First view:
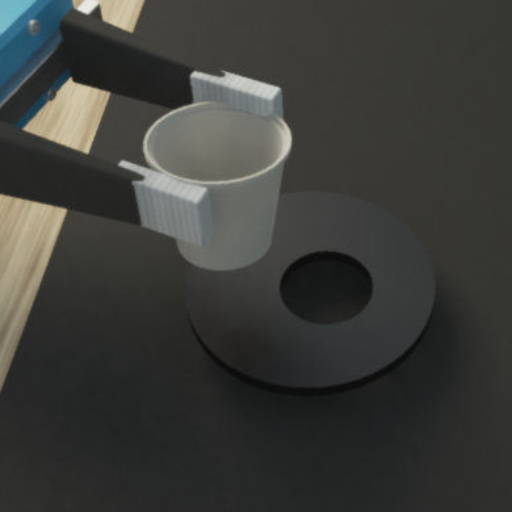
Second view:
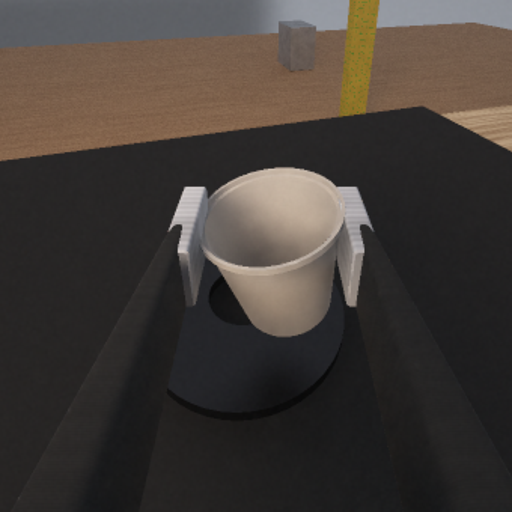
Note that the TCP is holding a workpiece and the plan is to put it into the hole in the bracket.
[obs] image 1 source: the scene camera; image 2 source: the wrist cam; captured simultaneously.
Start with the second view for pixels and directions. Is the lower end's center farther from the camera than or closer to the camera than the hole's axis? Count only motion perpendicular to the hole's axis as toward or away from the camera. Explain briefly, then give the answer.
The second view: lower end at [287, 295], hole at [244, 294]
The first view: lower end at [224, 239], hole at [326, 286]
Let g be the gap along the axis, d the offset away from the second view's camera, and s the offset to the right in the second view
s ≈ 17.3 mm
In the second view it looks -1.7 mm out along the axis: 0.66 g + 0.75 d - 0.05 s = -1.7
In the first view it looks 16.3 mm out along the axis: 0.62 g - 0.31 d - 0.72 s = 16.3
Solving: g = 31.8 mm, d = -29.1 mm
Answer: Closer
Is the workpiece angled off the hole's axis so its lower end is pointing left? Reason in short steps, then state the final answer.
Lower end at [287, 295]
30 mm back along its center line: [274, 234]
If it were straight, that would be at [289, 230]
The difference has a component of 15.1 px left
At about 3.11 px/mm, that's 15.1 / 3.11 = 4.9 mm
Its back end leans asin(4.9 / 30) = 9° that way, so its lower end points right
Answer: No
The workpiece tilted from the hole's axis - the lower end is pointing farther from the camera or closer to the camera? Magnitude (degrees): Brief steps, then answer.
Lower end at [287, 295]
30 mm back along its center line: [274, 234]
If it were straight, that would be at [289, 230]
The difference has a component of 3.3 px closer to the camera
At about 2.06 px/mm, that's 3.3 / 2.06 = 1.6 mm
Its back end leans asin(1.6 / 30) = 3° that way, so its lower end points farther from the camera
Answer: 3° farther
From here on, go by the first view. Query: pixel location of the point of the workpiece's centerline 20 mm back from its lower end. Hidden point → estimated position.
[221, 191]
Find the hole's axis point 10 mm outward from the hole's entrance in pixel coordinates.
[326, 268]
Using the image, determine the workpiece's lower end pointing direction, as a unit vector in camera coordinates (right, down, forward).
[-0.01, 0.80, 0.60]
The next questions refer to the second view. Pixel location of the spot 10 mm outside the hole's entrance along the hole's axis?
[243, 278]
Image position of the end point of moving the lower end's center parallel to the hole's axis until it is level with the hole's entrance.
[285, 351]
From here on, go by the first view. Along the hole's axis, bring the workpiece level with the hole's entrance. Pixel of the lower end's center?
[231, 298]
